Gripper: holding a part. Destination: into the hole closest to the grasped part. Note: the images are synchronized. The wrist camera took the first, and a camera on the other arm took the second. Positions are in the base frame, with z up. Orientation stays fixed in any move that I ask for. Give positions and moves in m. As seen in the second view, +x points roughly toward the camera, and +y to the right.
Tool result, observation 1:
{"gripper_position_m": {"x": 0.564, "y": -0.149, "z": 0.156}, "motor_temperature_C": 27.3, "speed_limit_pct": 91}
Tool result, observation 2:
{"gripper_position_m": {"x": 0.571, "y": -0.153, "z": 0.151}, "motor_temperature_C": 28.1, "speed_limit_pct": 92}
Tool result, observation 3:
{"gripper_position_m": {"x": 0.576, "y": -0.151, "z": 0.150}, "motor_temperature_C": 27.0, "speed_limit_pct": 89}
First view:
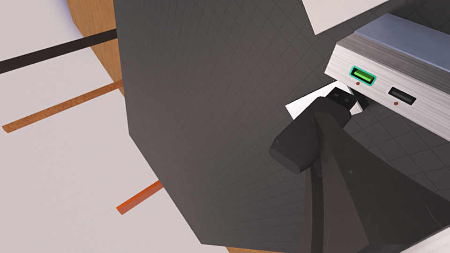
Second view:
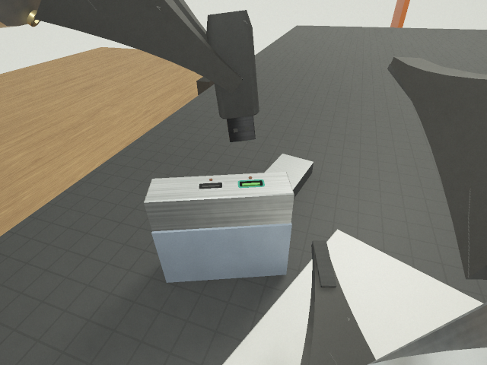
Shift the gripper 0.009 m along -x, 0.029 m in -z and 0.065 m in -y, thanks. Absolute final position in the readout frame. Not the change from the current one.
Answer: {"x": 0.567, "y": -0.216, "z": 0.121}
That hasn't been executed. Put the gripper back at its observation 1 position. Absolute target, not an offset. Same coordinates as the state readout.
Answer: {"x": 0.564, "y": -0.149, "z": 0.156}
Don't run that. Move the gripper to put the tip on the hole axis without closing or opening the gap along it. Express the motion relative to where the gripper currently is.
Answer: {"x": -0.004, "y": 0.004, "z": 0.000}
